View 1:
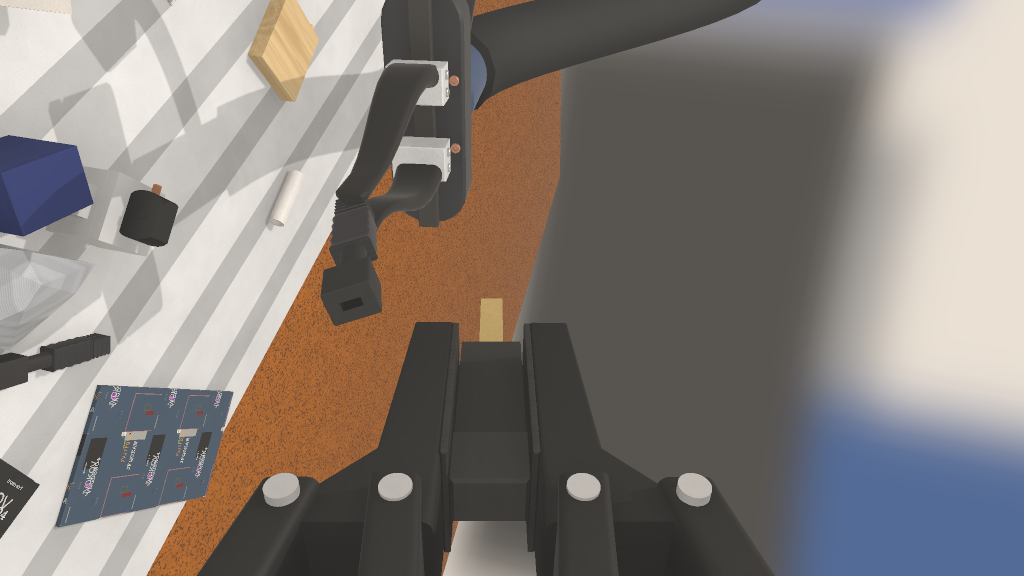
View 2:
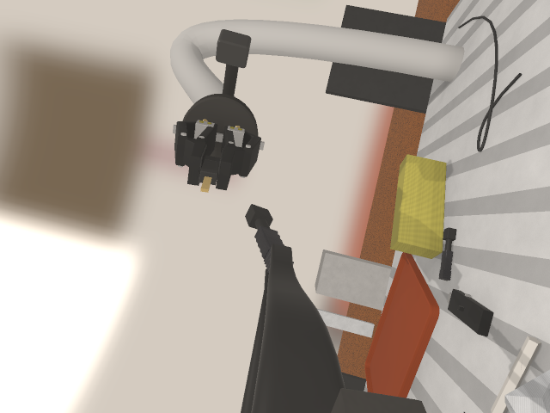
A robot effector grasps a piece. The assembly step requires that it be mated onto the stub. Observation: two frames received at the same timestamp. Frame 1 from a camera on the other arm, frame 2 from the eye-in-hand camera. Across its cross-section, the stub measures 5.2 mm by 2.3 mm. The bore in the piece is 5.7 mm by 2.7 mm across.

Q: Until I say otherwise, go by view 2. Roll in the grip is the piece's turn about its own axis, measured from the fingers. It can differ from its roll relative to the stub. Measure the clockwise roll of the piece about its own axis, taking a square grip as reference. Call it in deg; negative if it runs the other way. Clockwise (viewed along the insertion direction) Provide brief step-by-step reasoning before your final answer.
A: Across its leading end, its midline runs from [253, 219] to [260, 206]
Square in the fingers, that would run from [255, 219] to [258, 206]
So it's rolled about 15° clockwise
=> 15
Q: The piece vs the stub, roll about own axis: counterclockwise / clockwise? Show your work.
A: Across its leading end, its midline runs from [253, 219] to [260, 206]
Matched to the stub, that would run from [255, 219] to [258, 206]
So it's rolled about 15° clockwise
=> Clockwise
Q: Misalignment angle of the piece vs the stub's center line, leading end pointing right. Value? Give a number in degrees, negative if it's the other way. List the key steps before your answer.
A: Leading end at [256, 213]
30 mm back along its center line: [266, 235]
If it were straight, that would be at [258, 235]
The difference has a component of 8.4 px right
At about 1.68 px/mm, that's 8.4 / 1.68 = 5.0 mm
Its back end leans asin(5.0 / 30) = 10° that way, so its leading end points left
=> -10
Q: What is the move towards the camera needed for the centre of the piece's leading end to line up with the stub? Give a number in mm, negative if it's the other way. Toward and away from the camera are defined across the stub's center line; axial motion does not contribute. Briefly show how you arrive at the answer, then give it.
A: View 2: leading end at [256, 213], stub at [204, 190]
View 1: leading end at [351, 304], stub at [491, 302]
Let g be the gap along the axis, d the offset away from view 2's camera, and s the offset to the right in view 2
s ≈ 36.0 mm
In view 2 it looks 5.1 mm out along the axis: 0.4 g + 0.9 d - 0.18 s = 5.1
In view 1 it looks -0.8 mm out along the axis: 0.51 g - 0.86 d + 0.06 s = -0.8
Solving: g = 9.1 mm, d = 8.8 mm
=> 8.8
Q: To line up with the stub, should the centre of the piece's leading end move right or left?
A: Left
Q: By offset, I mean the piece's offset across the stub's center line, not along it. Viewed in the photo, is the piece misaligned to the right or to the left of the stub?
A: Right
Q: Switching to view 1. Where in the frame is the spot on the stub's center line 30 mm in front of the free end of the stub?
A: [492, 248]
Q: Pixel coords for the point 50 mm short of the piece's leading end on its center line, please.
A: [354, 223]
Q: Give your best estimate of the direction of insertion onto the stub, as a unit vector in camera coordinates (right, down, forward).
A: [0.02, 0.49, -0.87]
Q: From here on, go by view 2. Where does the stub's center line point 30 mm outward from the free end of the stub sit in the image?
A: [198, 209]
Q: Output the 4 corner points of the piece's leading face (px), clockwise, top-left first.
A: [251, 203], [268, 209], [262, 222], [244, 216]
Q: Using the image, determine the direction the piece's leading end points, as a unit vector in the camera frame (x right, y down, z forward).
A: [-0.25, -0.41, 0.88]
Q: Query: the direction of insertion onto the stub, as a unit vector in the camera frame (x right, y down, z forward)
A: [-0.09, -0.41, 0.91]
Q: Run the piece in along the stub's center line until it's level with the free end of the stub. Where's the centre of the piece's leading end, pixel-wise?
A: [256, 207]
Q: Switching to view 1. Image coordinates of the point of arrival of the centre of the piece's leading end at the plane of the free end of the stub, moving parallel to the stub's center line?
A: [344, 323]
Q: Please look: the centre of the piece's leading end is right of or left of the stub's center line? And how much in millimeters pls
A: Left, 34.4 mm
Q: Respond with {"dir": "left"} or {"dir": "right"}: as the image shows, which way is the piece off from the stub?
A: {"dir": "left"}
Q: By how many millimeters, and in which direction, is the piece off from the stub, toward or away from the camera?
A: 13.9 mm away from the camera
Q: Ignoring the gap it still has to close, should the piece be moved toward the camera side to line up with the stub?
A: Yes
